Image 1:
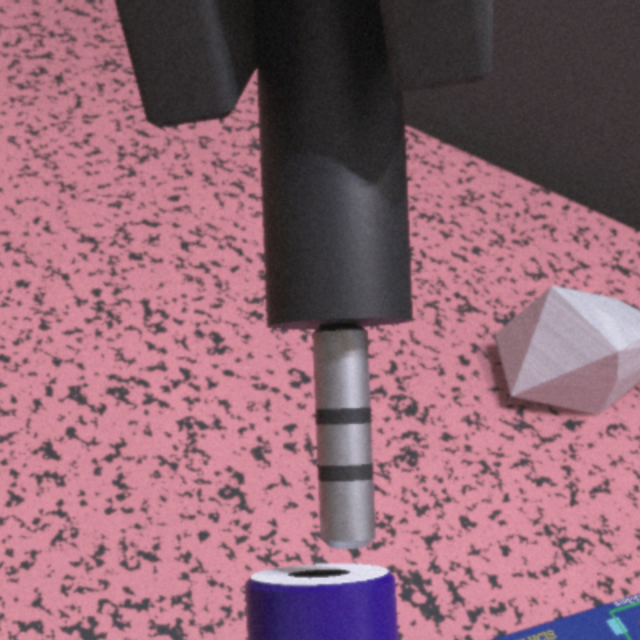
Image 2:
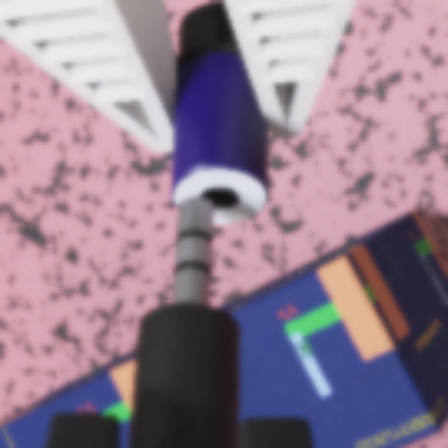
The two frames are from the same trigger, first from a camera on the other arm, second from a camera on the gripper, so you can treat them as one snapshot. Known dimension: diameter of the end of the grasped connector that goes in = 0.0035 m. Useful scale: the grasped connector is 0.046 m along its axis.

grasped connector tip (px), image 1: [348, 546]
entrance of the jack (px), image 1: [319, 574]
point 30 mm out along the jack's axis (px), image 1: [294, 114]
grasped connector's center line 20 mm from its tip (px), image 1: [335, 228]
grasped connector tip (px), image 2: [196, 203]
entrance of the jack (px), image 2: [219, 197]
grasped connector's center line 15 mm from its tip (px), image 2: [188, 339]
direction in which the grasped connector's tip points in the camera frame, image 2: [0.06, -0.78, 0.62]
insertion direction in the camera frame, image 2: [0.04, -0.79, 0.61]
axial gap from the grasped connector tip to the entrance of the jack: 0.0019 m
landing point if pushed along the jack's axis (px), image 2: [196, 187]
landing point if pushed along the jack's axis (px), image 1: [350, 576]

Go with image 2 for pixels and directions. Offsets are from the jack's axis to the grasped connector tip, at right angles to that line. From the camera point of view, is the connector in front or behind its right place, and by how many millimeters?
In front, 1.5 mm

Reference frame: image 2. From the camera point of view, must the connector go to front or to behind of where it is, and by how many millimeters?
To behind, 1.5 mm
